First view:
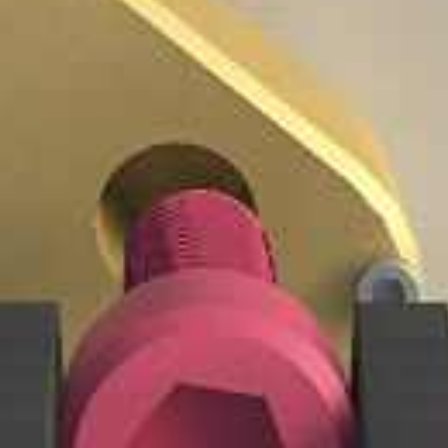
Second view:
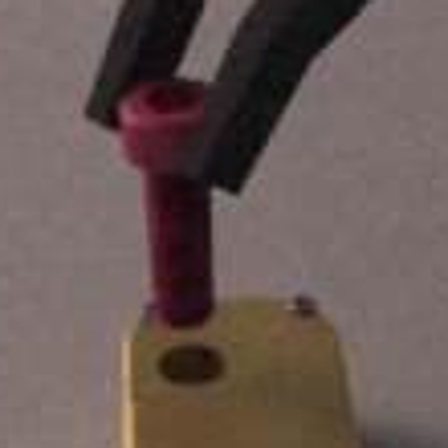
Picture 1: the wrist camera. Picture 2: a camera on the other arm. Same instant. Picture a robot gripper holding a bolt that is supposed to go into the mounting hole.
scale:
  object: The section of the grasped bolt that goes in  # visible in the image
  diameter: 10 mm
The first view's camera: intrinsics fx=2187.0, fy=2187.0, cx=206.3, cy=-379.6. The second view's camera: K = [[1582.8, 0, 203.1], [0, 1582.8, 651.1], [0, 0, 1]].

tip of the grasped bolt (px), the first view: (198,261)
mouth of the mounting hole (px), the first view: (176,223)
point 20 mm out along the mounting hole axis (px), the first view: (173,316)
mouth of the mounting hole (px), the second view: (191,364)
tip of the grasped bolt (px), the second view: (184,313)
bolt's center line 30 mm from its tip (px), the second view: (175,135)
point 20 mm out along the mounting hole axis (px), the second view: (188,254)
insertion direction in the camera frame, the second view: [0.02, 0.70, 0.71]
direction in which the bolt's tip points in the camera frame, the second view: [0.04, 0.70, 0.71]
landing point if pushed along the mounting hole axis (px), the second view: (185,360)
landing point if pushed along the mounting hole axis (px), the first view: (198,223)
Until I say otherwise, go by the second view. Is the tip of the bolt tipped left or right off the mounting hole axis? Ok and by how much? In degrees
right, 1°
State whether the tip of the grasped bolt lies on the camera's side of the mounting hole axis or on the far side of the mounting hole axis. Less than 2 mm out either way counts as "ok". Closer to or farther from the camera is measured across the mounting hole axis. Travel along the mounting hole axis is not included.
ok
